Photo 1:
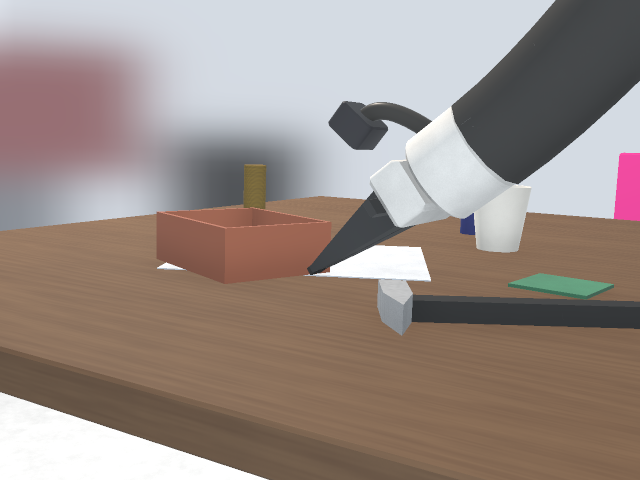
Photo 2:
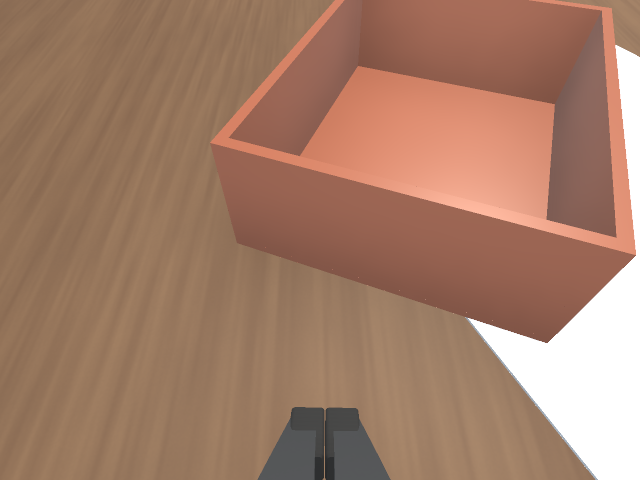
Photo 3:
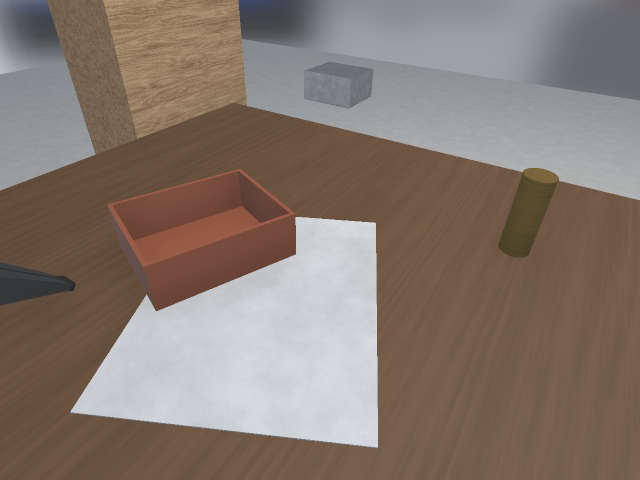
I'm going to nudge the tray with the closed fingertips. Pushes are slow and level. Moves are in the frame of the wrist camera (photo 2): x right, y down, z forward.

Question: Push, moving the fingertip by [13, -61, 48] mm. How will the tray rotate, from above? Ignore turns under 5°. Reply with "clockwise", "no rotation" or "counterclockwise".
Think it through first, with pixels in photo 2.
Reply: The push goes from [324, 418] to [358, 198].
In photo 2, it goes mostly up.
The center of mass is at [430, 133]. Projected to the push's height, it's at [429, 137].
The push's line passes left of the center of mass.
Pushing up, left of the center of mass, turns it clockwise.
Answer: clockwise

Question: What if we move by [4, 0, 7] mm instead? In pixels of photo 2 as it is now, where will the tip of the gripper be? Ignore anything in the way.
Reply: [337, 406]

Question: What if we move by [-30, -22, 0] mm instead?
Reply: [206, 332]

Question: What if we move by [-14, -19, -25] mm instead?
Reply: [251, 373]
